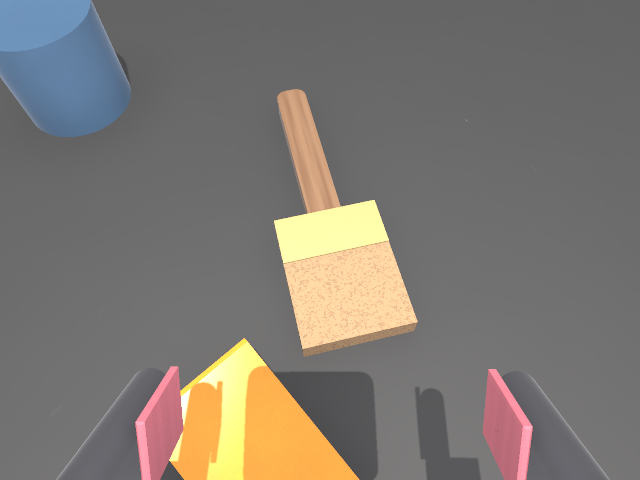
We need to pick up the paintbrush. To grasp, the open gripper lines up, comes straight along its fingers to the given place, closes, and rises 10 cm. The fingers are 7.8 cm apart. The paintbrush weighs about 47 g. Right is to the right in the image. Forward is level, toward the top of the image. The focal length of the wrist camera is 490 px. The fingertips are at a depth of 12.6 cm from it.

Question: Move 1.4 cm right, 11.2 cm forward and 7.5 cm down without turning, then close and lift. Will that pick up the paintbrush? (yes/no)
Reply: no
